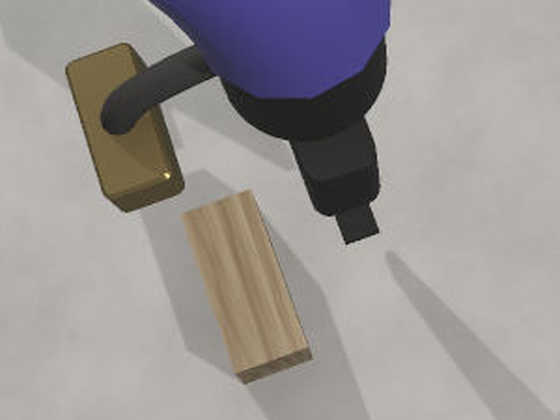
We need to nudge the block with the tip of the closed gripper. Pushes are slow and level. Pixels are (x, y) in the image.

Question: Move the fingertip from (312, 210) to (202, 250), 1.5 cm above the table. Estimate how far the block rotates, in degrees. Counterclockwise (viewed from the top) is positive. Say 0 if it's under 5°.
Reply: 40
